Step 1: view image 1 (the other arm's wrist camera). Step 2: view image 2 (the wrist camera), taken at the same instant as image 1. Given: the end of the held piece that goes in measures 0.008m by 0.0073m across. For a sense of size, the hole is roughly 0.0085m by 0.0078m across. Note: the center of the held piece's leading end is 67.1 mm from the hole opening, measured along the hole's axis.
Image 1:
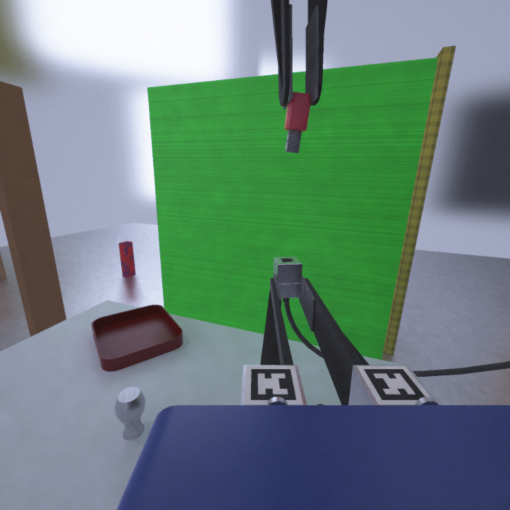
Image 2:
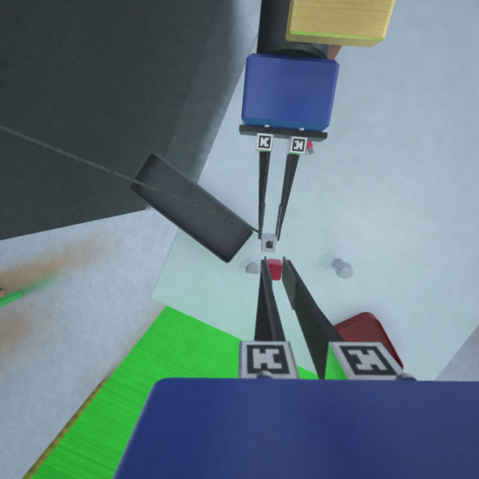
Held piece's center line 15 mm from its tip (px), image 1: (295, 124)
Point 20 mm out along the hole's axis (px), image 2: (270, 249)
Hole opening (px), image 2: (269, 244)
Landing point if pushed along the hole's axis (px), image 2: (269, 244)
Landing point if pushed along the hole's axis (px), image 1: (287, 260)
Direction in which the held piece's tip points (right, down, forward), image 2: [0.15, -0.10, 0.98]

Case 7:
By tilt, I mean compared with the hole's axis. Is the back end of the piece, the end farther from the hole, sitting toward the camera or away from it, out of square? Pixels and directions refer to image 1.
Toward the camera

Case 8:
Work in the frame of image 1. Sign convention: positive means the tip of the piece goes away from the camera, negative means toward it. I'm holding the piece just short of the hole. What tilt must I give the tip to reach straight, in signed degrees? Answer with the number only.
-5
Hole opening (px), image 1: (287, 260)

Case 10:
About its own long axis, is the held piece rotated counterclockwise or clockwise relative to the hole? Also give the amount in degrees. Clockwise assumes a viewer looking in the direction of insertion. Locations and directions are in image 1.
Can't tell exactly from this view: somewhere between 16 degrees clockwise and 17 degrees counterclockwise. I'd look again from closer, or from another side.
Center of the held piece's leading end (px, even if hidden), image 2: (274, 264)
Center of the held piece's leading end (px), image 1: (291, 152)
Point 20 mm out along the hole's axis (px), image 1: (288, 230)

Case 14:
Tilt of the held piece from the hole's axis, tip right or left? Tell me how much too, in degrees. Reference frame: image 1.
7 degrees left

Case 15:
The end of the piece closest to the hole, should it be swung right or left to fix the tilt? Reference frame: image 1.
It should be swung right.
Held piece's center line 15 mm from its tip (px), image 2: (274, 267)
